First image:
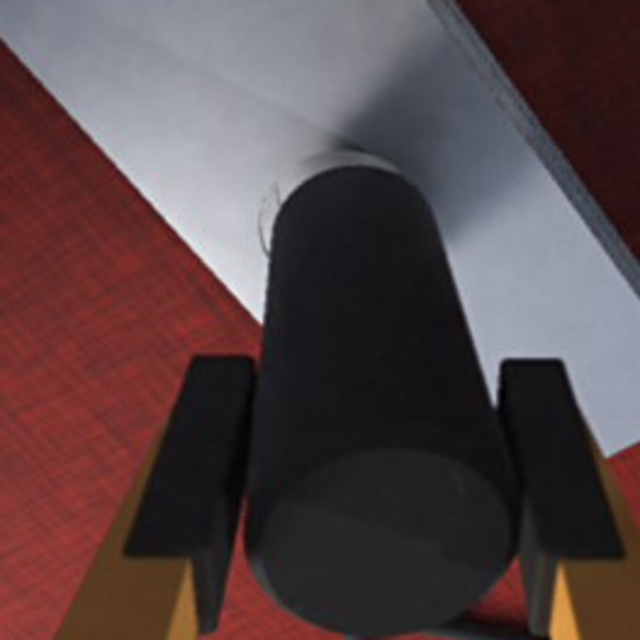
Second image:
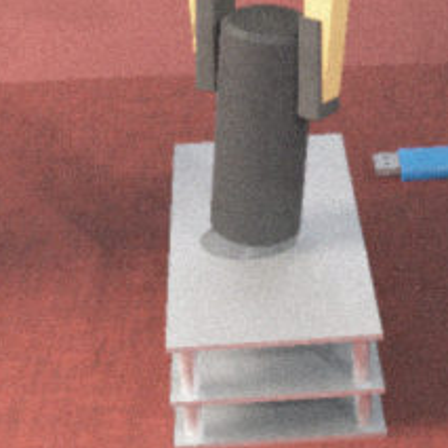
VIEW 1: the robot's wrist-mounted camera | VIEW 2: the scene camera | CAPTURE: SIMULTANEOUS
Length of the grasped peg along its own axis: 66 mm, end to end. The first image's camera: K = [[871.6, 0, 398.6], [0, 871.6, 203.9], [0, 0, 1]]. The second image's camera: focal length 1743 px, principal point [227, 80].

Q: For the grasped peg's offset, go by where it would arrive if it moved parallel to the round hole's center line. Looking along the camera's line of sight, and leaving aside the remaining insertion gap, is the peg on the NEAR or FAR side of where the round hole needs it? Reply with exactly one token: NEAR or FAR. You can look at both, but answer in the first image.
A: NEAR

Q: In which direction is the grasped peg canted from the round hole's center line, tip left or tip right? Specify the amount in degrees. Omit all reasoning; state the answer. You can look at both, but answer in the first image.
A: left, 8.0°

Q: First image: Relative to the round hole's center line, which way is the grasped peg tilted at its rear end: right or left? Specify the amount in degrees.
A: right, 8.0°

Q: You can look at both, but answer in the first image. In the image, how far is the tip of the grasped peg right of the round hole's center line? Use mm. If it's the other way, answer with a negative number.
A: 2

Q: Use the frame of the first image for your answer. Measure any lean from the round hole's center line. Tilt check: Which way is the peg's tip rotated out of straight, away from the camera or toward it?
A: The tip is rotated 2.4° away from the camera.

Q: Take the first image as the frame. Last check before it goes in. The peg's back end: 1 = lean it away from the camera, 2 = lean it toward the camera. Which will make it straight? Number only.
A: 1
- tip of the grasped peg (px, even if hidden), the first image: [354, 238]
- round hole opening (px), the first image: [345, 232]
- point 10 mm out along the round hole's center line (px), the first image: [338, 260]
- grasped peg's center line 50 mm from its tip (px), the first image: [375, 438]
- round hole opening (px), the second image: [249, 238]
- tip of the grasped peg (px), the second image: [255, 227]
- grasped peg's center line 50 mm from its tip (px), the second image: [266, 71]
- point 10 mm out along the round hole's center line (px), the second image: [246, 207]
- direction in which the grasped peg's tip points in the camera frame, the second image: [-0.06, 0.91, 0.40]
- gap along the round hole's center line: 4 mm
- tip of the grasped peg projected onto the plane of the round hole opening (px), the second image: [255, 239]
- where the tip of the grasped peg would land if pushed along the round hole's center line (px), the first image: [357, 228]

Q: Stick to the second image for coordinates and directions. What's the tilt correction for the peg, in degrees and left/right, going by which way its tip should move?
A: 7.0° right

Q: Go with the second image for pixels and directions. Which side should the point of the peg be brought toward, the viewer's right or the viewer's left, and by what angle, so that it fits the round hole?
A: The viewer's right, 7.0°

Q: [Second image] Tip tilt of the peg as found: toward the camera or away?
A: As found, the tip is tilted 4.6° away from the camera.

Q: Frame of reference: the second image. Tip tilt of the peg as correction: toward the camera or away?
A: As correction, the tip should be tilted 4.6° toward the camera.

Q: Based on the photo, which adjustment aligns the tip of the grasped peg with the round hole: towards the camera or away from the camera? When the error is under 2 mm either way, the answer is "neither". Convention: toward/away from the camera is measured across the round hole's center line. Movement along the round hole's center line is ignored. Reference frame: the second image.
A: neither

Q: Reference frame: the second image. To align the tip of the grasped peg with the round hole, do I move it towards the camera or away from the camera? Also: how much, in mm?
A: away, 1 mm
